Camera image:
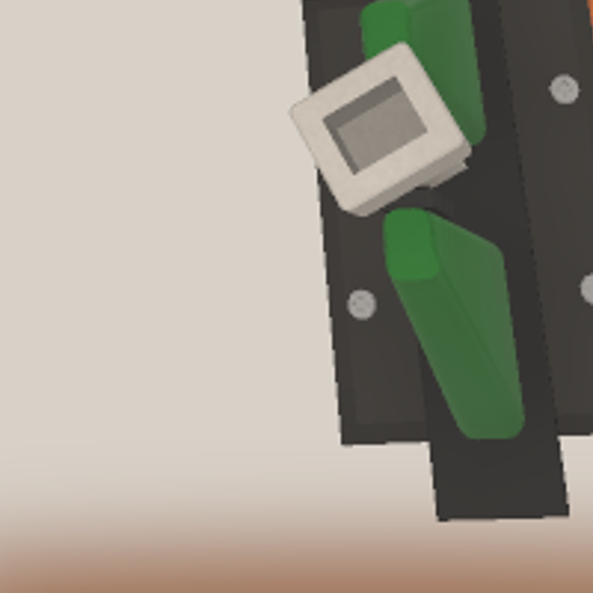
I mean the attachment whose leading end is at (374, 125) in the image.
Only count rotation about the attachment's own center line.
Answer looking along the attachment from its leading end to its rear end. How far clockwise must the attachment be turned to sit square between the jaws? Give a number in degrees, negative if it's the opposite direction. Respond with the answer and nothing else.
+25

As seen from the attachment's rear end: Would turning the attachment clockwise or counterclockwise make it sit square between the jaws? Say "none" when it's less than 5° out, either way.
counterclockwise

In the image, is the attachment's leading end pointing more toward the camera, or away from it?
toward
